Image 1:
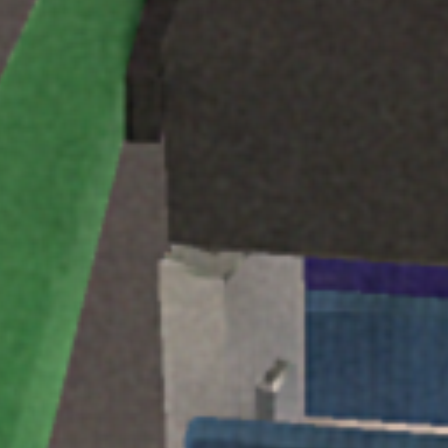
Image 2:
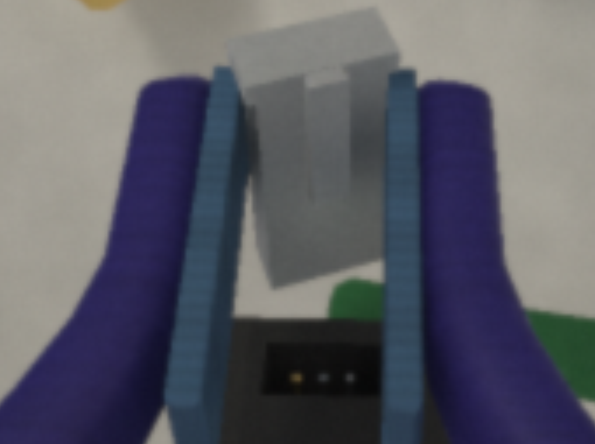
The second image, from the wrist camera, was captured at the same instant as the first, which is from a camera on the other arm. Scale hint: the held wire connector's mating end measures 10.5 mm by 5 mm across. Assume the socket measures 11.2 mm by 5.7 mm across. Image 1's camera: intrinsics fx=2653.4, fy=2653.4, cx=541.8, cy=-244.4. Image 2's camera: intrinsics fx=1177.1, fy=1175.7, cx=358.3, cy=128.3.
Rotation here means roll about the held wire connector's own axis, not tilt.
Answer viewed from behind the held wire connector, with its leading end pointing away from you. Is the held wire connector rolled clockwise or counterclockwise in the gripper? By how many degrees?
Counterclockwise, 20.3°
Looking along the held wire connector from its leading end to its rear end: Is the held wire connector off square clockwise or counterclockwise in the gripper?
Clockwise
